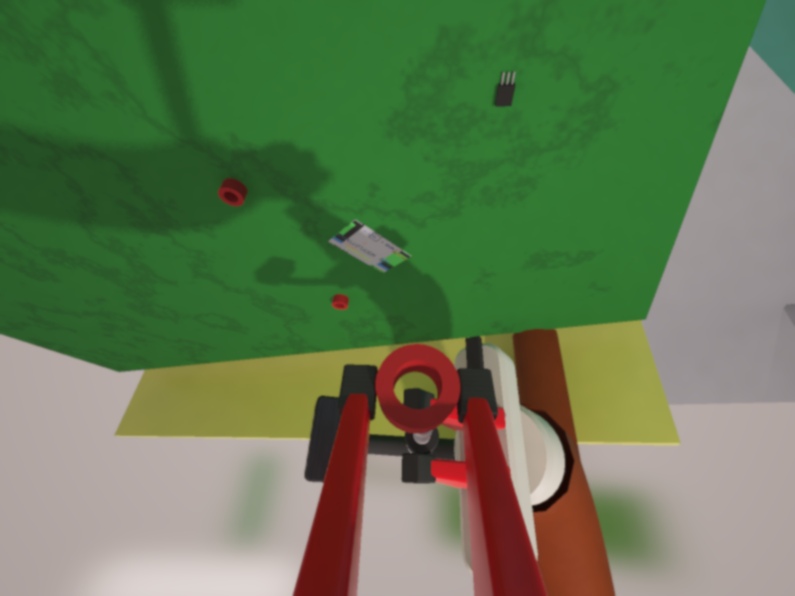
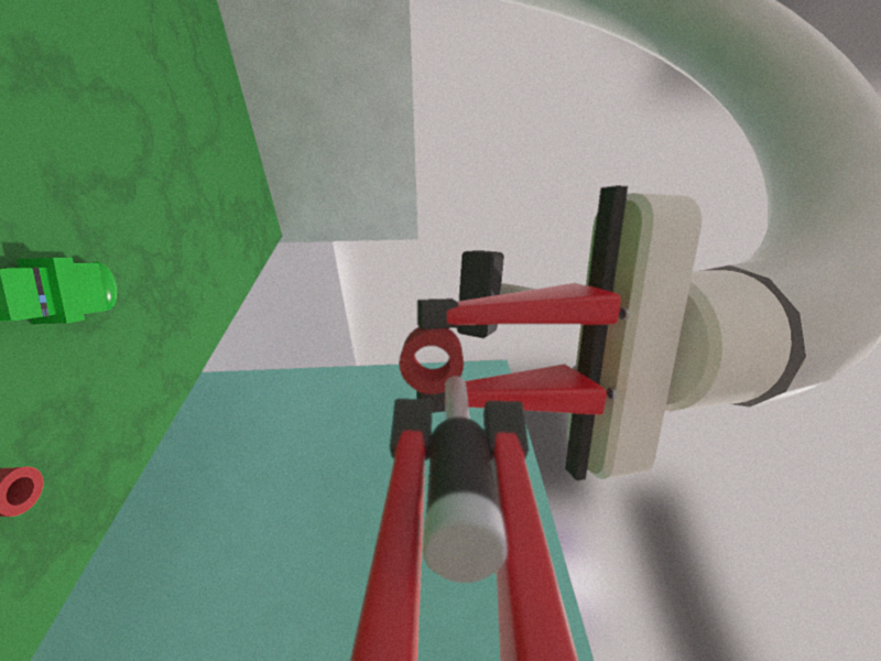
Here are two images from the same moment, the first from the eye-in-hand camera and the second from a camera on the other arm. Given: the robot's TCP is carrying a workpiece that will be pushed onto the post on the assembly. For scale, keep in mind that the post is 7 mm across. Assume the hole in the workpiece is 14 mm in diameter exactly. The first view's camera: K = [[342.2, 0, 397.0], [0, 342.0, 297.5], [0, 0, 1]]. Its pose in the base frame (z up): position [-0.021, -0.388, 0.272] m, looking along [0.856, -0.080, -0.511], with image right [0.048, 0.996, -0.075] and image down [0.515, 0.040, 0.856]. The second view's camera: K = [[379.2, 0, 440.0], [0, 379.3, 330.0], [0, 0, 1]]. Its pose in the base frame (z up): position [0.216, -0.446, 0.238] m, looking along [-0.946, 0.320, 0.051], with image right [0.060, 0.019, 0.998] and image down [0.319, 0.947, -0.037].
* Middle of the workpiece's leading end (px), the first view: (415, 393)
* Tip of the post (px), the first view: (422, 426)
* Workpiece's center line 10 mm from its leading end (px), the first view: (417, 386)
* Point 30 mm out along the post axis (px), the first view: (424, 412)
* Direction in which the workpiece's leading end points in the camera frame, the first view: [0.00, 0.45, 0.89]
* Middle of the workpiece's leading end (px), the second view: (431, 364)
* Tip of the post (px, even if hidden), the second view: (455, 384)
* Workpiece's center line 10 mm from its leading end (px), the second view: (432, 355)
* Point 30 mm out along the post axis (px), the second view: (453, 351)
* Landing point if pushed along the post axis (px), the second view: (430, 377)
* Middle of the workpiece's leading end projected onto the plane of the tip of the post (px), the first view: (415, 399)

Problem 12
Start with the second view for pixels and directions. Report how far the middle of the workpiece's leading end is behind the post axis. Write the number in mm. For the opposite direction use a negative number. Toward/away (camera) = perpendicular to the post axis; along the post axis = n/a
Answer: -2.5

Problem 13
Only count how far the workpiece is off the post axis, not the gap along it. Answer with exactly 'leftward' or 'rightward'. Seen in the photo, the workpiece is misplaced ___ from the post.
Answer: leftward

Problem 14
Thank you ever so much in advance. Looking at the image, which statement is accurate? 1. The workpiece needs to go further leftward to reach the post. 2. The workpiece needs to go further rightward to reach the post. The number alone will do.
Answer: 2

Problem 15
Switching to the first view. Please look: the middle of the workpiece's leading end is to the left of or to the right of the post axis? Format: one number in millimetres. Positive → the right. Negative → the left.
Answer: -2.1

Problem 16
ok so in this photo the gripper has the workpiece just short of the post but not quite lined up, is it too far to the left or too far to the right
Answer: too far to the left
